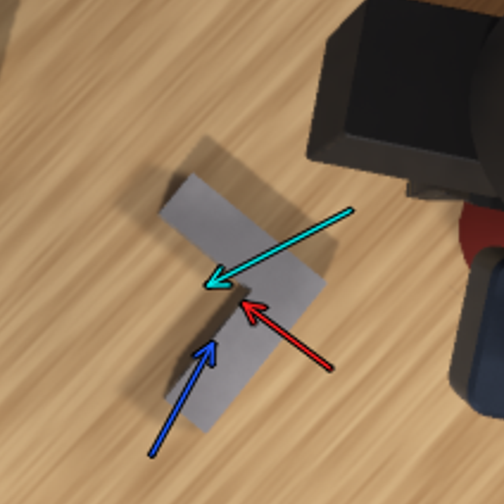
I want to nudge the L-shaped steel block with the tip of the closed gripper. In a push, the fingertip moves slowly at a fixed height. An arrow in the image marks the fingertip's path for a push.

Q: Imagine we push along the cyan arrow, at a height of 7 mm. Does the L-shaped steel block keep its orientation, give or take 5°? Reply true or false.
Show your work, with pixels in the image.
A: The push goes from (350, 210) to (208, 285).
In the image, it goes mostly left.
The center of mass is at (235, 298).
The push's line passes above the center of mass.
Pushing left, above the center of mass, turns it counterclockwise.
Answer: false
